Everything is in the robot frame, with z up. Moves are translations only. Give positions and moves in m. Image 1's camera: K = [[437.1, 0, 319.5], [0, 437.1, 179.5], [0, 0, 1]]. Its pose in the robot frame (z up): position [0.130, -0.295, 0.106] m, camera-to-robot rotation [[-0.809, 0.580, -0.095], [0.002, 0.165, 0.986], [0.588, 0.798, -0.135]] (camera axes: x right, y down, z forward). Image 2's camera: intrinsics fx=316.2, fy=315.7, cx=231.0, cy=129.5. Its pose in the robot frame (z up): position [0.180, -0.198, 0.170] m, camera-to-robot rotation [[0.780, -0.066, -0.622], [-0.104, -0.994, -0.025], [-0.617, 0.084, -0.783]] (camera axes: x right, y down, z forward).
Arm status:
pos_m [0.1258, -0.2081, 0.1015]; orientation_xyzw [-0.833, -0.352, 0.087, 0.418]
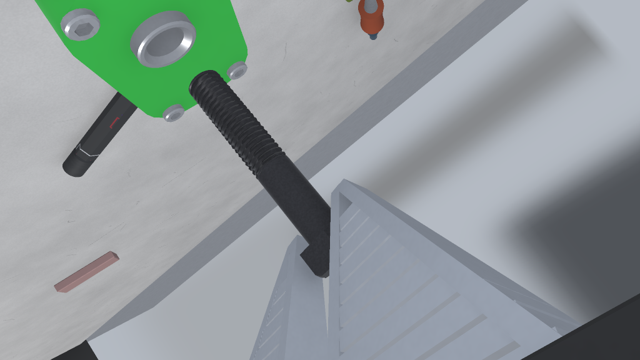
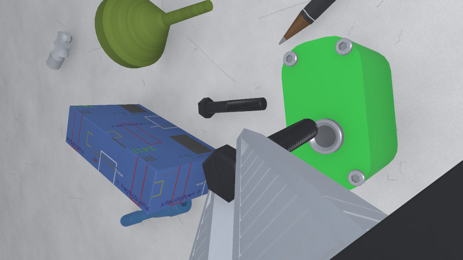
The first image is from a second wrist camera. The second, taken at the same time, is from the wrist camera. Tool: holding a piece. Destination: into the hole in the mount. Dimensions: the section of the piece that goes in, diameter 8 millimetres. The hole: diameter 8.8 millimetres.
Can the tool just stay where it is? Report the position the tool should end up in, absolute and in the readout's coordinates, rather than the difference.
[0.1258, -0.2081, 0.1015]

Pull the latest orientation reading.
[-0.833, -0.352, 0.087, 0.418]
